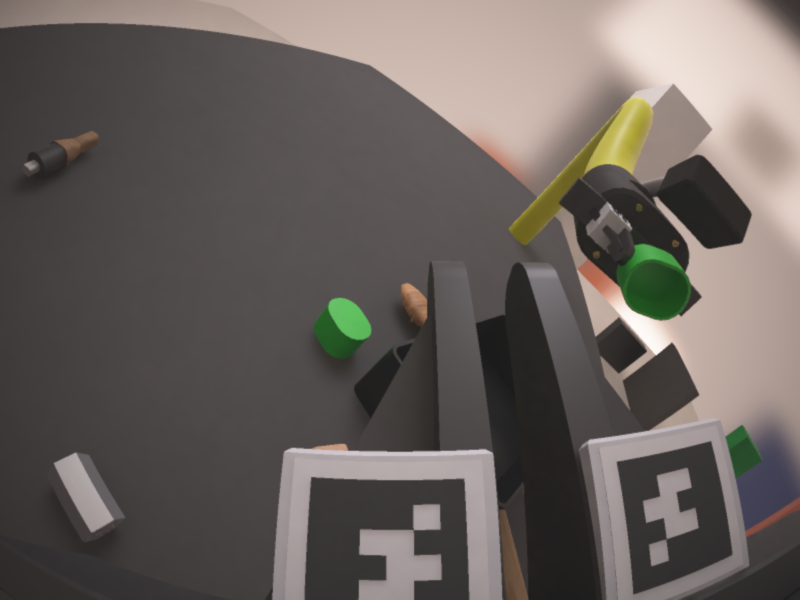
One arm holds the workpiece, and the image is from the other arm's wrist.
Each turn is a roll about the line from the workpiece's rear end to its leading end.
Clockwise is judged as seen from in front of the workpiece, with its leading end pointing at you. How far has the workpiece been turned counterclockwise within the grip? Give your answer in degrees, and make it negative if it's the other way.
22.7
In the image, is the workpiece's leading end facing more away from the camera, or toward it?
toward
